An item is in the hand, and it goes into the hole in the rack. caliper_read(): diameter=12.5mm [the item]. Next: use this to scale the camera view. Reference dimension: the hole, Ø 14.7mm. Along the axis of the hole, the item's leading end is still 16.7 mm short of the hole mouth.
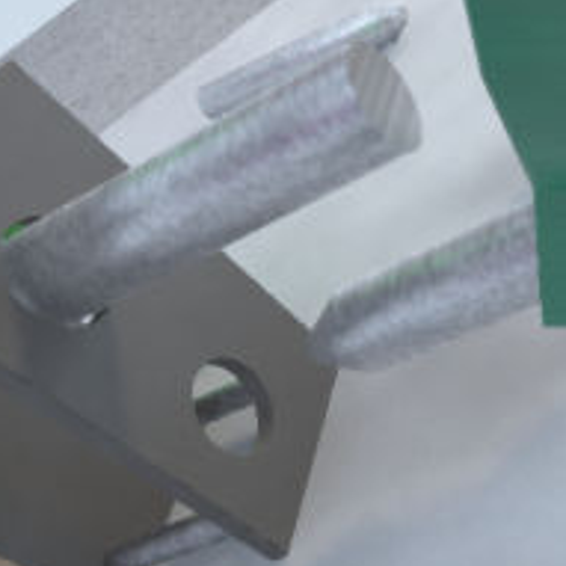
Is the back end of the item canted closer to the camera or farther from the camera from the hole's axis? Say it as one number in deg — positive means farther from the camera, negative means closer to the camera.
0
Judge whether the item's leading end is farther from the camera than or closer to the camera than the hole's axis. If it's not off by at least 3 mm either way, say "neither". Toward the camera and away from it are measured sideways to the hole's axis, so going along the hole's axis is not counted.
neither
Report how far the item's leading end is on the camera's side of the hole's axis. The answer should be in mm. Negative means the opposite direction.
0.3
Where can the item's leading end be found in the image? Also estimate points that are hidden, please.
[317, 349]
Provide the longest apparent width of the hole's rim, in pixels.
103 px
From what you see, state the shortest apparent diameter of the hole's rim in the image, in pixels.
74 px
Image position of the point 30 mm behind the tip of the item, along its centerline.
[502, 266]
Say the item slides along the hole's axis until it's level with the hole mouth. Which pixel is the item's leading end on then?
[225, 389]
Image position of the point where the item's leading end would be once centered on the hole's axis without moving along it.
[326, 366]
